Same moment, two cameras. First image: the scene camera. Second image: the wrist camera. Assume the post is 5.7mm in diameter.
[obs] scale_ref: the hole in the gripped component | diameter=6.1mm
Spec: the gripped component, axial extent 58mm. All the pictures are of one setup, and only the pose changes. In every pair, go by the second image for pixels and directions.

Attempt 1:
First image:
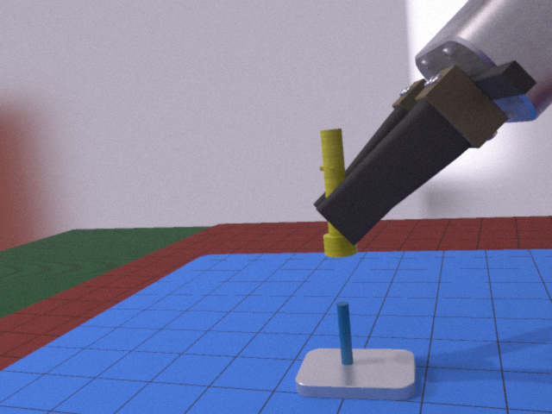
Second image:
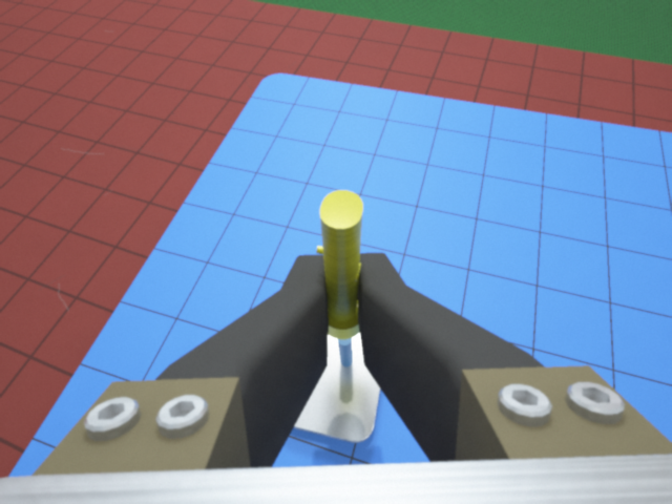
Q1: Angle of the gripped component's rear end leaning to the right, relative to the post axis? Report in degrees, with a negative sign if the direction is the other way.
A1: 2

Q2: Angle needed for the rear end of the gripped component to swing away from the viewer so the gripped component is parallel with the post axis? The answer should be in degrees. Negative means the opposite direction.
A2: 0
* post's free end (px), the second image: (344, 338)
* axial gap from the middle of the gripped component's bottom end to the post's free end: 24.0 mm

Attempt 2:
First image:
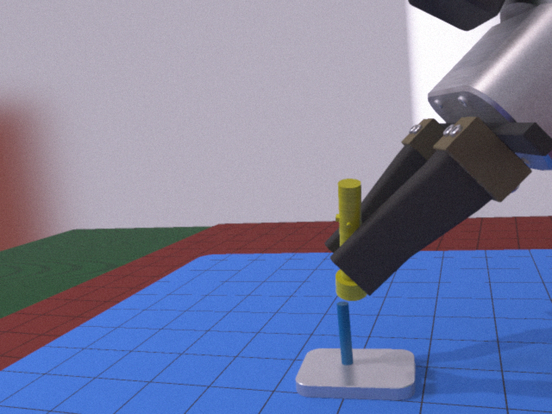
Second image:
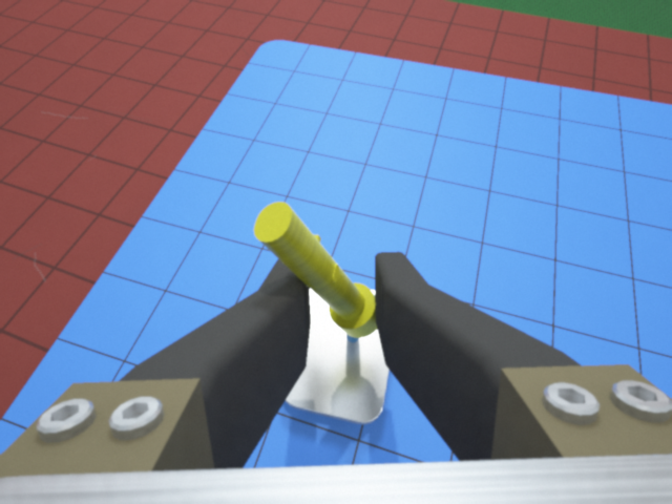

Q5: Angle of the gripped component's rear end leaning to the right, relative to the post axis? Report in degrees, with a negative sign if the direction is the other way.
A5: -20

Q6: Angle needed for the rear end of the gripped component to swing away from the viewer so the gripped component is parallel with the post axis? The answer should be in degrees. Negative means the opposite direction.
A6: 3
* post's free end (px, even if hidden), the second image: (354, 306)
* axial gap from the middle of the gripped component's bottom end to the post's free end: 4.9 mm

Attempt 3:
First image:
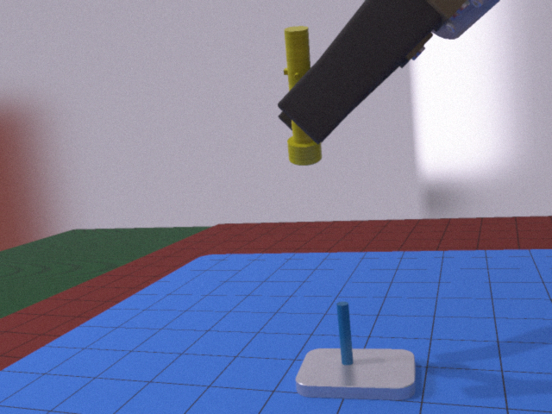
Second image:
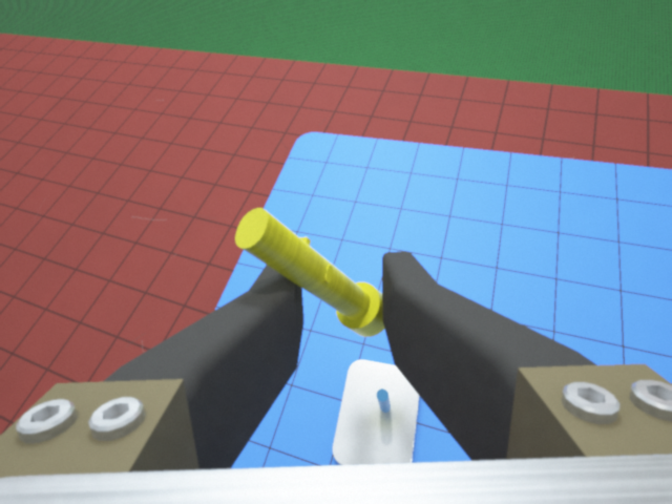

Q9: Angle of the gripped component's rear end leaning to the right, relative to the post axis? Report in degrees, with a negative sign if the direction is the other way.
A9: -22

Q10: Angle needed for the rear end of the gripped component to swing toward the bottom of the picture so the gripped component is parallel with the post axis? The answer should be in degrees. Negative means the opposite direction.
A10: -1
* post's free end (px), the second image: (382, 395)
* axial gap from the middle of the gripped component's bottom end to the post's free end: 69.8 mm

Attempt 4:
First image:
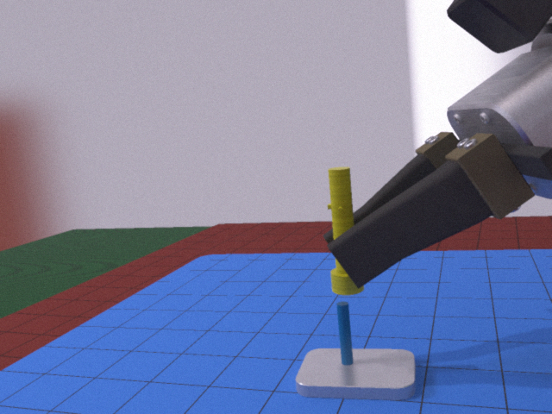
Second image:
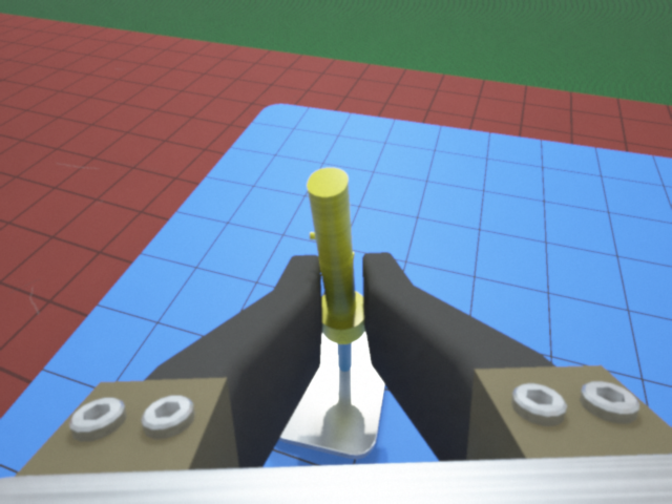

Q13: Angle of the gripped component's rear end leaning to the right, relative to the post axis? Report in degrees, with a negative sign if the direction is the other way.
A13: -3

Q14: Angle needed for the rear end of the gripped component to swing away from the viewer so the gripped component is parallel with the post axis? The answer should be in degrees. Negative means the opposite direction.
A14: 0
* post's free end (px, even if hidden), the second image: (344, 325)
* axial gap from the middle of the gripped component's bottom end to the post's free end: 6.6 mm

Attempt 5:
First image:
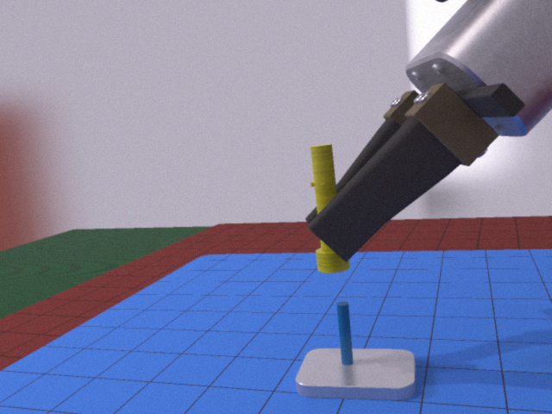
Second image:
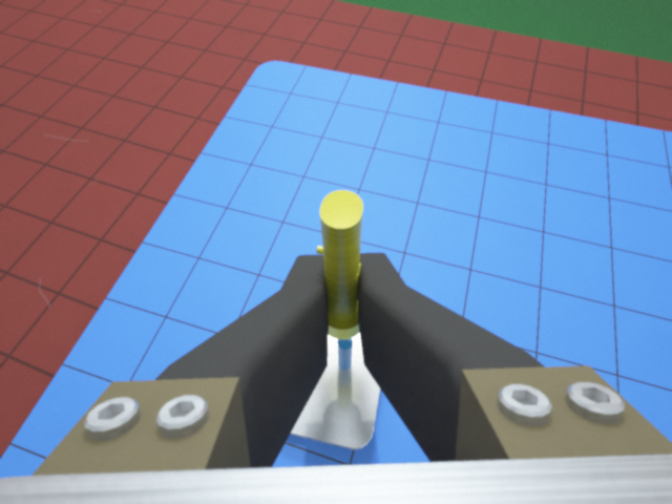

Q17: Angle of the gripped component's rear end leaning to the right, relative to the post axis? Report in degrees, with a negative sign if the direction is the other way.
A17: 0

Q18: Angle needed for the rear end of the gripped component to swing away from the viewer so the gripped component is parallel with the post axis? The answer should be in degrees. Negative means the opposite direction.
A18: -1
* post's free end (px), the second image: (345, 342)
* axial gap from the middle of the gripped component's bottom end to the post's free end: 17.5 mm

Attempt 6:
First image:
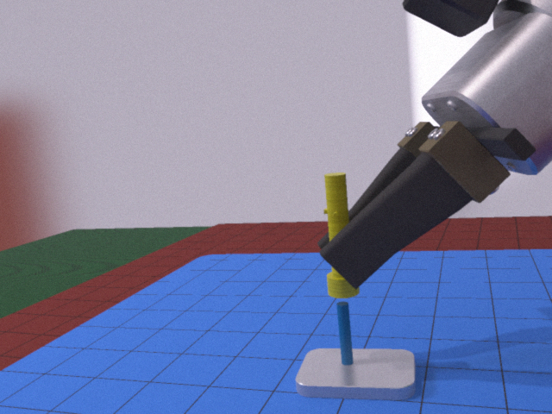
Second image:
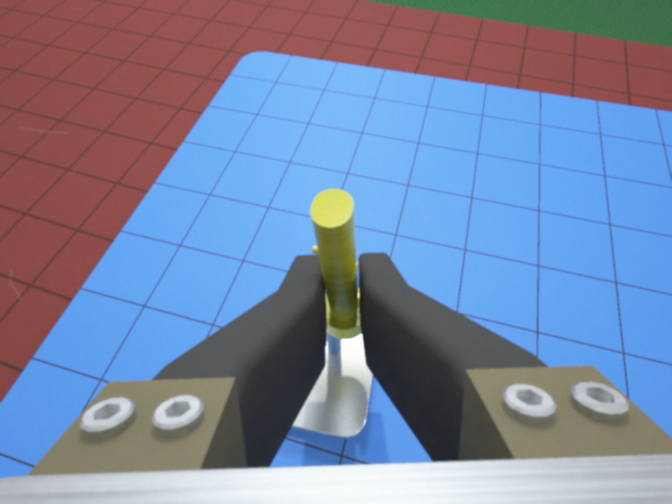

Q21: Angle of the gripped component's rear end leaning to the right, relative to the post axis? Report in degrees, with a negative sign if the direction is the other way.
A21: -3

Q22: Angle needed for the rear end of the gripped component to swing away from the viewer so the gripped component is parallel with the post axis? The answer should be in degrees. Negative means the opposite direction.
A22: 0
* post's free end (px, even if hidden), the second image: (332, 318)
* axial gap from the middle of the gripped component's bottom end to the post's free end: 3.7 mm
